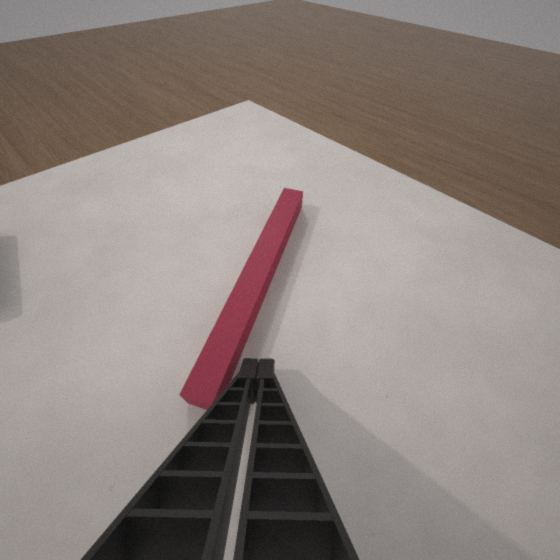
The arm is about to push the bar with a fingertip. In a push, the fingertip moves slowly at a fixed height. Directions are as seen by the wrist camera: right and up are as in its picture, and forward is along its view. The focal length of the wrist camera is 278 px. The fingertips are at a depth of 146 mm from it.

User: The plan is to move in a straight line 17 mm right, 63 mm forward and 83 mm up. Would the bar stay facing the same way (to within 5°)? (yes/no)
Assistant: yes

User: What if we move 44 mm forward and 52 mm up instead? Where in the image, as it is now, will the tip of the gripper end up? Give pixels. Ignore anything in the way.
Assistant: [263, 273]
